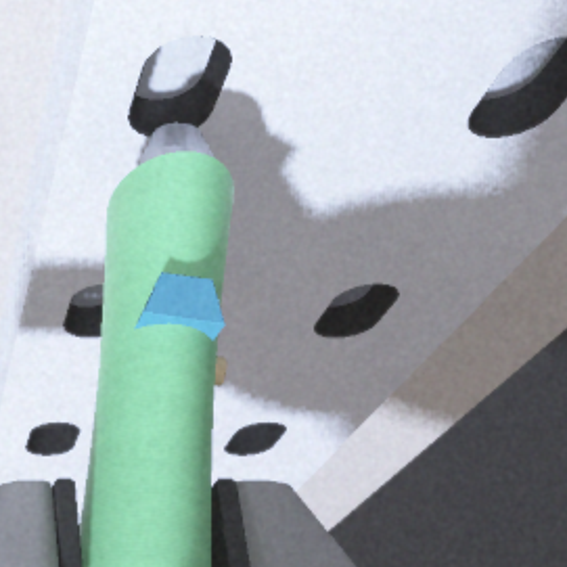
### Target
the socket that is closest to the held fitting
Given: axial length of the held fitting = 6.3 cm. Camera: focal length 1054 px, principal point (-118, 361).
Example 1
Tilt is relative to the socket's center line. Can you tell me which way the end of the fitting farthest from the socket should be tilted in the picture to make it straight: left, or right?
Right
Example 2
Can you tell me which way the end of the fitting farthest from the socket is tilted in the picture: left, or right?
Left
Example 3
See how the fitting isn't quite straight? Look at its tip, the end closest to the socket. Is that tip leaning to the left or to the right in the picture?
Right
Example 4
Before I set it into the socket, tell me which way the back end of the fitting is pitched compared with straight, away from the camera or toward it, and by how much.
Away from the camera by 3.4°
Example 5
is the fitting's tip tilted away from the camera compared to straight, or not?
no
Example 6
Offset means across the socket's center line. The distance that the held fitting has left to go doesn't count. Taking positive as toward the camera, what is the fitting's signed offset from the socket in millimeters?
-5 mm
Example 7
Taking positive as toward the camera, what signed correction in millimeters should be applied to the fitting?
+5 mm
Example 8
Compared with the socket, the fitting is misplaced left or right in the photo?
Left
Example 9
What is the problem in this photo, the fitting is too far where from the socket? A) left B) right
A
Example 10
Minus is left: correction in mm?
2 mm
